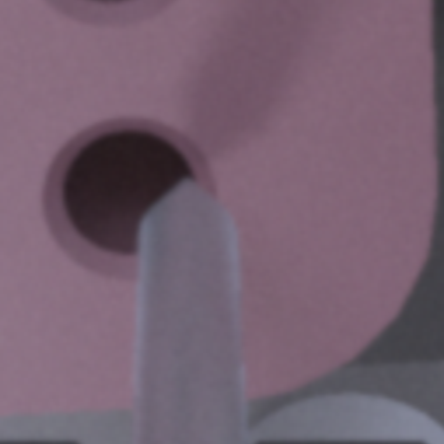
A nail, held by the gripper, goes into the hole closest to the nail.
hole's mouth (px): (129, 199)
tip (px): (187, 185)
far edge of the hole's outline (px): (128, 261)
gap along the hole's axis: 1.1 mm
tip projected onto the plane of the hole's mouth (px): (187, 178)
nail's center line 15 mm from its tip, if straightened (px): (188, 292)
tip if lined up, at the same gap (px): (128, 206)

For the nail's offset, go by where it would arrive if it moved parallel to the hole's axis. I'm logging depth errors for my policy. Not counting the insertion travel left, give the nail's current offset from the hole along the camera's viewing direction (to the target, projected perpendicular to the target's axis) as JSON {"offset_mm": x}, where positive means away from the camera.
{"offset_mm": -1.2}

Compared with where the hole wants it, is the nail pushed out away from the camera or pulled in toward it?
Pulled in

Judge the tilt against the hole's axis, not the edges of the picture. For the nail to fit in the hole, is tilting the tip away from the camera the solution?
Yes

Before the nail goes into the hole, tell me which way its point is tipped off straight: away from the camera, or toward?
Toward

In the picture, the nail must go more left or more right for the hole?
More left

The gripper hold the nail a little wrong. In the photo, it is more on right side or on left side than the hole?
Right side
